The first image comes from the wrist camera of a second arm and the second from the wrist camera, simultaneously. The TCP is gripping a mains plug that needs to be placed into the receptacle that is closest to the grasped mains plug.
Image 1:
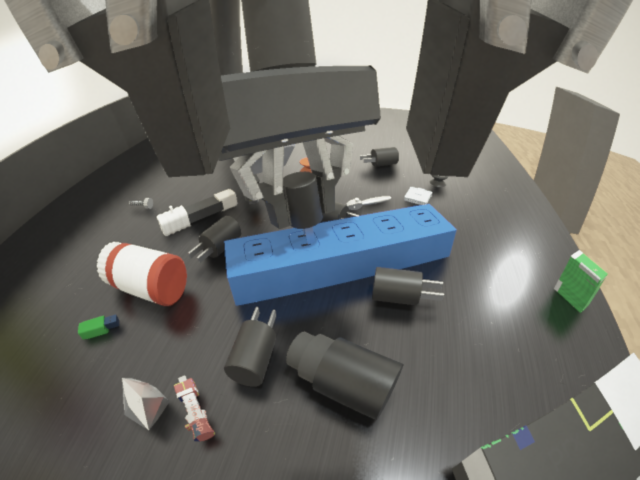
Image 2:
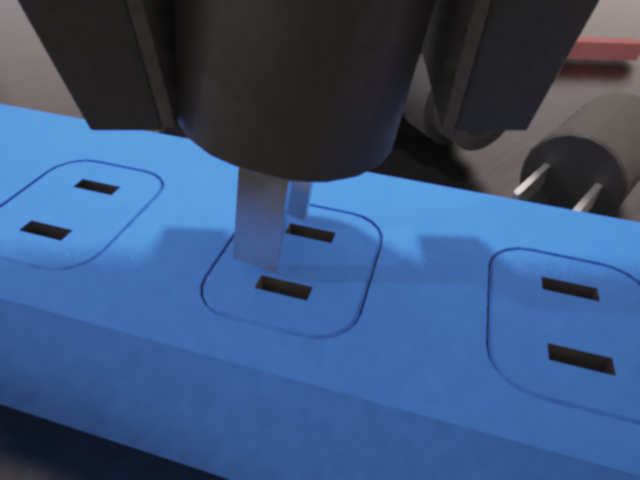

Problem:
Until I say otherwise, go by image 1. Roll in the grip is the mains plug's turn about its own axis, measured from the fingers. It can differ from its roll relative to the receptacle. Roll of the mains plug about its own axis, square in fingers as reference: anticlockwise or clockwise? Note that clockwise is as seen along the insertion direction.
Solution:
clockwise
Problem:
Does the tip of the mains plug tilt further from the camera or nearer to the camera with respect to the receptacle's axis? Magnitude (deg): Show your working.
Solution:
Tip at (309, 238)
50 mm back along its center line: (298, 184)
If it were straight, that would be at (306, 183)
The difference has a component of 0.6 px nearer to the camera
At about 0.61 px/mm, that's 0.6 / 0.61 = 1.0 mm
Its top leans asin(1.0 / 50) = 1° that way, so its tip points further from the camera
So: further, 1°
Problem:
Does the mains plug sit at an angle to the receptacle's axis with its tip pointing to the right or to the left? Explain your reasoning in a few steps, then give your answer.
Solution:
Tip at (309, 238)
50 mm back along its center line: (298, 184)
If it were straight, that would be at (306, 183)
The difference has a component of 8.1 px to the left
At about 1.38 px/mm, that's 8.1 / 1.38 = 5.9 mm
Its top leans asin(5.9 / 50) = 7° that way, so its tip points to the right
So: right
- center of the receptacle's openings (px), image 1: (304, 240)
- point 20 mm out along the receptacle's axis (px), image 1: (302, 219)
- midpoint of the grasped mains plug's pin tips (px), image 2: (272, 237)
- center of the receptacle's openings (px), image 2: (297, 258)
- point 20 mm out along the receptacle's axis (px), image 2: (301, 134)
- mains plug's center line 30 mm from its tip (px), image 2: (299, 32)
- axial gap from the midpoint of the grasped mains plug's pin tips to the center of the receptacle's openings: 1.7 mm
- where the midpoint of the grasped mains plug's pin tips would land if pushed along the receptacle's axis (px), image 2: (272, 245)
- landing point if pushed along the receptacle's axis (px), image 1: (309, 240)
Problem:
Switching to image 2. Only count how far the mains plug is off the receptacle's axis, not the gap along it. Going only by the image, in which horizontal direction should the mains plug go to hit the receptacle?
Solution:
Rightward
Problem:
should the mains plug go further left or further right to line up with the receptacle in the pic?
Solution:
further right
